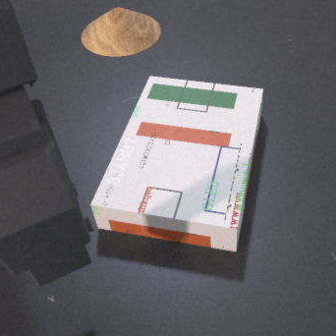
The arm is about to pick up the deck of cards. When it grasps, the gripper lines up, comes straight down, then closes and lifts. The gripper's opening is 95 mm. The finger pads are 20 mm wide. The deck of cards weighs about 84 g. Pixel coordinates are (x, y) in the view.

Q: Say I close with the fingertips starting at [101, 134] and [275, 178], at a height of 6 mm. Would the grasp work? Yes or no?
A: Yes
